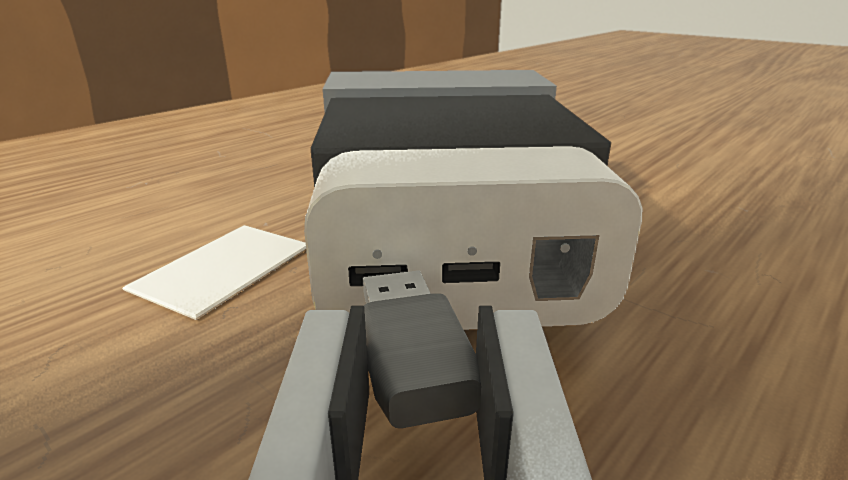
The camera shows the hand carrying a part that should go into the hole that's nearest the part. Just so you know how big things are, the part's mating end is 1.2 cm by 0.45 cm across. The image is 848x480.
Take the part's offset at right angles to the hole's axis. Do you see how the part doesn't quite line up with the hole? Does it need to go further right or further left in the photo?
It needs to go further left.
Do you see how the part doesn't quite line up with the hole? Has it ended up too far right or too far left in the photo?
It's ended up too far right.
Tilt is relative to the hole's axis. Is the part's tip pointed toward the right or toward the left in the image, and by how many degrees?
Toward the left, 10°
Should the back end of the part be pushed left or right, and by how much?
Left, 10°
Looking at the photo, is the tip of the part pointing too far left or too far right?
It's pointing too far left.
